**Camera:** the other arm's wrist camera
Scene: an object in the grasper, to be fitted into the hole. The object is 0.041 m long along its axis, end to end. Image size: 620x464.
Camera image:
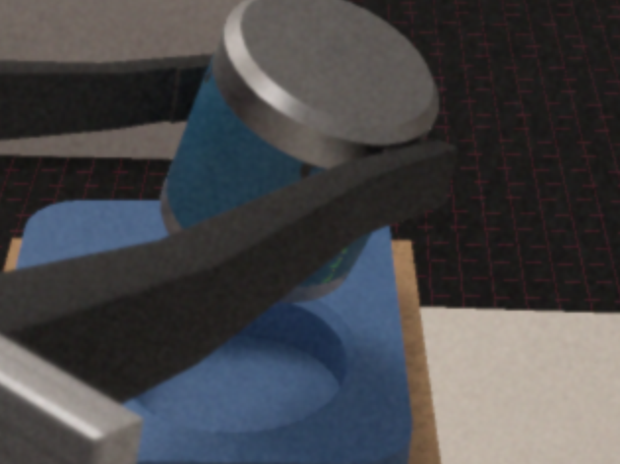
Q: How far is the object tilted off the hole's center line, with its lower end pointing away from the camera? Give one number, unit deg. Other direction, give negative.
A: +9
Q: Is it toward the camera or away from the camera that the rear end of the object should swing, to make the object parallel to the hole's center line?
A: Away
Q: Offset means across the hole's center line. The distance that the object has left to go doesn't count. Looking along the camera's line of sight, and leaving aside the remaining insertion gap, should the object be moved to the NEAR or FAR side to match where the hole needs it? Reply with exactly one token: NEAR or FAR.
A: NEAR
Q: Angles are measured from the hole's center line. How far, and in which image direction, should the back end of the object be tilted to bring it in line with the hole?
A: 19° to the left
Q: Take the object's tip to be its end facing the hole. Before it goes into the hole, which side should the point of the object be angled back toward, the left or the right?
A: It should be angled back toward the right.
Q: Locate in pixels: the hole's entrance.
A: (234, 351)
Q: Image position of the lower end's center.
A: (254, 234)
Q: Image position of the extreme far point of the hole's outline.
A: (235, 285)
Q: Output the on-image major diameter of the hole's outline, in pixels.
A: 226 px
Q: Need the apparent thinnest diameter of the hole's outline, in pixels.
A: 139 px
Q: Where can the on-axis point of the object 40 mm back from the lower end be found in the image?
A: (336, 58)
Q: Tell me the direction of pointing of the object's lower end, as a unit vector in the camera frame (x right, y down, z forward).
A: [-0.31, 0.59, 0.75]
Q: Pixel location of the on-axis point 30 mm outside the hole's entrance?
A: (233, 218)
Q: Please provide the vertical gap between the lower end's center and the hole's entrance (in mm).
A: 24 mm
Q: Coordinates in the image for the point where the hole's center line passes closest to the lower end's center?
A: (233, 247)
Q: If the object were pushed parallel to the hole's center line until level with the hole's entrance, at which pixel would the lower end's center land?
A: (253, 337)
